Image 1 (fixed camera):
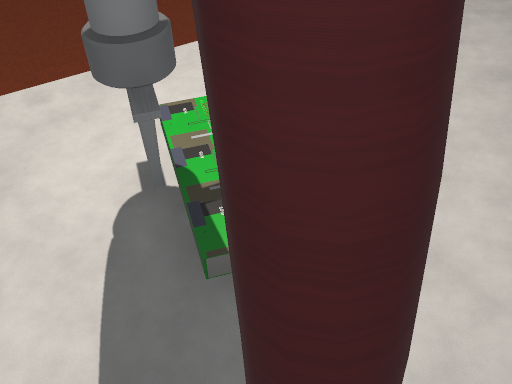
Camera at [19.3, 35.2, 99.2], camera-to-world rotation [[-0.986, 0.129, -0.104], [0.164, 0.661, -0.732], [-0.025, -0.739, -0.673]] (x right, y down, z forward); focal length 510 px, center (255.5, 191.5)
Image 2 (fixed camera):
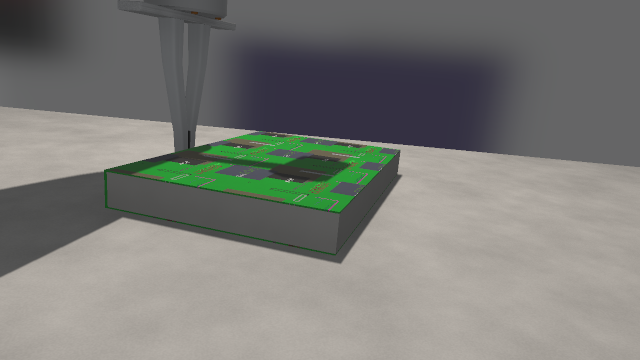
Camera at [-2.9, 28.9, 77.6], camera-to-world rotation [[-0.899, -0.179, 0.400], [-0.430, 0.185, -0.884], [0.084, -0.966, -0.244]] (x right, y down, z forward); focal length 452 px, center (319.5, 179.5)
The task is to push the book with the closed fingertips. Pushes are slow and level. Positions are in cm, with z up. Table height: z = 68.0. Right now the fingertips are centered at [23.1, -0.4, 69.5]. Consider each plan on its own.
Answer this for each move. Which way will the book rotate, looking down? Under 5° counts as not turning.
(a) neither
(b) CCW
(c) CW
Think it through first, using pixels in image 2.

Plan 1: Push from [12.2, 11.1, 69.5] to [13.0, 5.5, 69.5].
Center of mass: [285, 172]
Path: [193, 212] to [243, 188]
The line of the push goes through the center of mass.
That leaves almost no lever to turn it.
Answer: a

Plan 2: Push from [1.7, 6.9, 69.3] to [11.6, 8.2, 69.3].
Center of mass: [285, 172]
Path: [409, 239] to [235, 206]
Looking along the push, its line passes 10.0 cm left of the center of mass.
Pushing on the left turns it clockwise.
Answer: c

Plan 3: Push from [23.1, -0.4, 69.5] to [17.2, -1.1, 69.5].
Center of mass: [285, 172]
Path: [184, 153] to [247, 163]
The line of the push goes through the center of mass.
That leaves almost no lever to turn it.
Answer: a
